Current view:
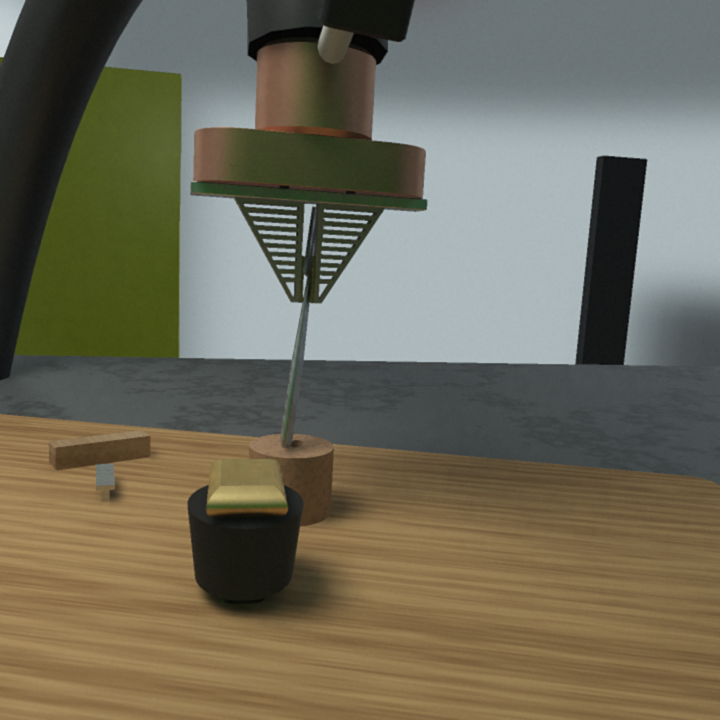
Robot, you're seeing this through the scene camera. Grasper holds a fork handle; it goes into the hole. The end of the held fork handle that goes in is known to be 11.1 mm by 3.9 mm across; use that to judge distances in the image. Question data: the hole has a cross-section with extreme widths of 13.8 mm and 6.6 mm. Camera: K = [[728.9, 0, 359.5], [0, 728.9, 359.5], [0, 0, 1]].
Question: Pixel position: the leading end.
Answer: (285, 447)

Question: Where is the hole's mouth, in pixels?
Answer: (295, 443)

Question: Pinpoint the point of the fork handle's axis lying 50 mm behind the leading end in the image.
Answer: (298, 354)

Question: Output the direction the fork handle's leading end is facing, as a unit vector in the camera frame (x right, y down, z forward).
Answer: [-0.12, 0.97, -0.19]

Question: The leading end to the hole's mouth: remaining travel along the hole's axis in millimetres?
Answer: 2.0 mm

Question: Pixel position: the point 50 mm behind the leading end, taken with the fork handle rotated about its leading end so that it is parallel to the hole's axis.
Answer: (288, 352)

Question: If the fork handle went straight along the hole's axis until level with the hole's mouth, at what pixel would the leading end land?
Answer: (285, 451)

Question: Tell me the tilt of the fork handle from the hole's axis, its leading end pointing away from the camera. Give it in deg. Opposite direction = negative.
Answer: -21

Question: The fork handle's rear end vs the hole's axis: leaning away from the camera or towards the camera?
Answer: away

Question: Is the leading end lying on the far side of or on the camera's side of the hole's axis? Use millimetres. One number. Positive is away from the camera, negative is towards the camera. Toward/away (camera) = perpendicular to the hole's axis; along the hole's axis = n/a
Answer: -14.7

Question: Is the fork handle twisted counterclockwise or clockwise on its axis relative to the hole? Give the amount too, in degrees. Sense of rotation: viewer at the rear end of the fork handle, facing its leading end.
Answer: clockwise, 7 deg

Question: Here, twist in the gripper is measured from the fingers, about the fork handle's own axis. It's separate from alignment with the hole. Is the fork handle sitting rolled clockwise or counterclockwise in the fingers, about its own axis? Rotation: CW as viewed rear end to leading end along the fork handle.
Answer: clockwise

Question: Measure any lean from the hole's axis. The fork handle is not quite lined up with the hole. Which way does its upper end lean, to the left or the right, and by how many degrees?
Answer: To the right, 6°

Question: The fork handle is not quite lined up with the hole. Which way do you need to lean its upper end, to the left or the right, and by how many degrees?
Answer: To the left, 6°

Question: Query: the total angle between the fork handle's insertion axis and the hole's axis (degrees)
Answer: 21 deg
